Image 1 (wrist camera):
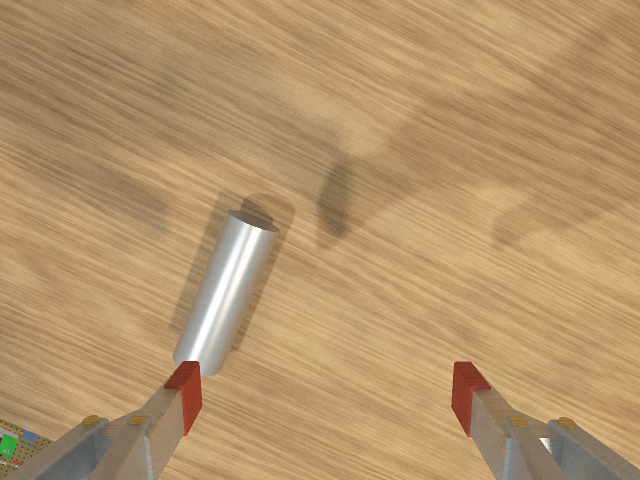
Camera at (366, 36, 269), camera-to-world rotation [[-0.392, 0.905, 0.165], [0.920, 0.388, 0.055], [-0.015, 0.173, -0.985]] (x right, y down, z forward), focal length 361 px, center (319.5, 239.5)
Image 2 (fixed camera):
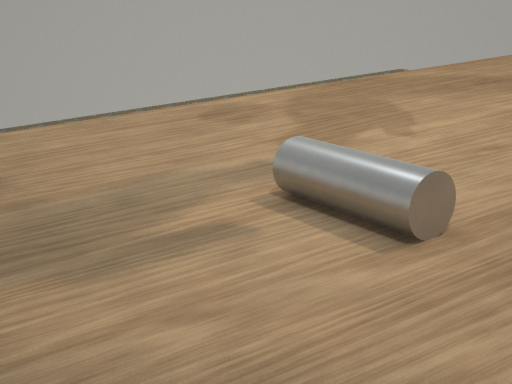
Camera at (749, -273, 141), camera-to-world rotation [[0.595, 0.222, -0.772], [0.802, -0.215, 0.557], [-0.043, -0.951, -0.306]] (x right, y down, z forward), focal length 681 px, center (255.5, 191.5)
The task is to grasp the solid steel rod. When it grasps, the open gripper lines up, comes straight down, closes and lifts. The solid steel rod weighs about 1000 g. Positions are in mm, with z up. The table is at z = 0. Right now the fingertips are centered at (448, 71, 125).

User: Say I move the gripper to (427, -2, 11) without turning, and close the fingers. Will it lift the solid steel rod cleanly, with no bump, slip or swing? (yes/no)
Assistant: no
